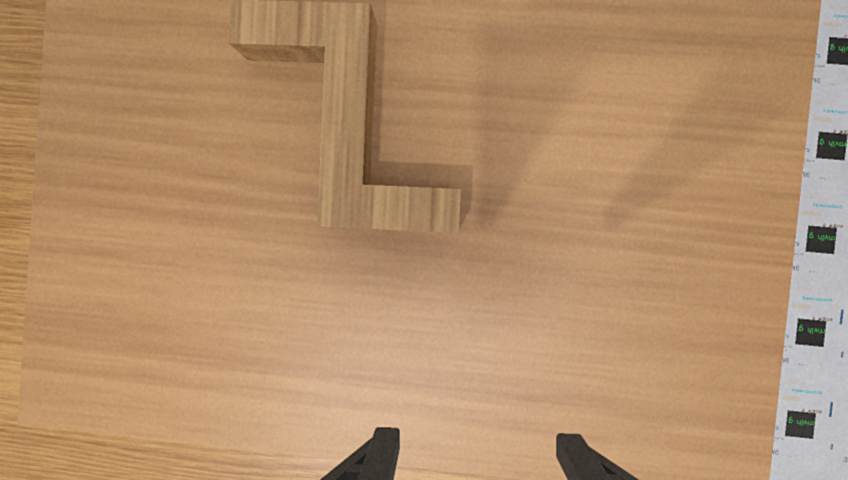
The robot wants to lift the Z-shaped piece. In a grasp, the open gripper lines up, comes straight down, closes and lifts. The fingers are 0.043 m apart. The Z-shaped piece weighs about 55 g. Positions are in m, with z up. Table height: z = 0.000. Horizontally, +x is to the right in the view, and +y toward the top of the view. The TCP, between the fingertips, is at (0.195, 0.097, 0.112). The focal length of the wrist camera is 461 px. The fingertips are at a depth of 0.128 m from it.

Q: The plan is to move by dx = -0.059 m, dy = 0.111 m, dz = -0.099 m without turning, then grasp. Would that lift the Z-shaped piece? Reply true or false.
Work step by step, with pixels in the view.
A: Open fingertips: (299, 124) and (385, 124)
Their height above the table: 0.012 m
Way in: clear.
The fingers overlap it by 0.010 m from their tips.
Width at the pads: 0.020 m
Once gripped, the pads press on it head-on.
Weight: about 55 g
Center of mass: (348, 121), 0.002 m horizontally from the middle of where it's gripped
The pads can hold that.
Answer: true

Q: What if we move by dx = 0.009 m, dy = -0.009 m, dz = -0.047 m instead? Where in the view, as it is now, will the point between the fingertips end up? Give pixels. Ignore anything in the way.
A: (492, 408)

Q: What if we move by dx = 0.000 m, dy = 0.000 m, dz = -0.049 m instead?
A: (467, 383)

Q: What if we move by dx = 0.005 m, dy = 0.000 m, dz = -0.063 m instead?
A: (478, 373)

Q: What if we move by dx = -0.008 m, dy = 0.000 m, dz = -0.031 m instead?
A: (446, 401)

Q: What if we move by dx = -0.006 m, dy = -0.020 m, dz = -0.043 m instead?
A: (453, 443)

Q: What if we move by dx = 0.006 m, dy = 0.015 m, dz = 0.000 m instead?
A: (498, 389)
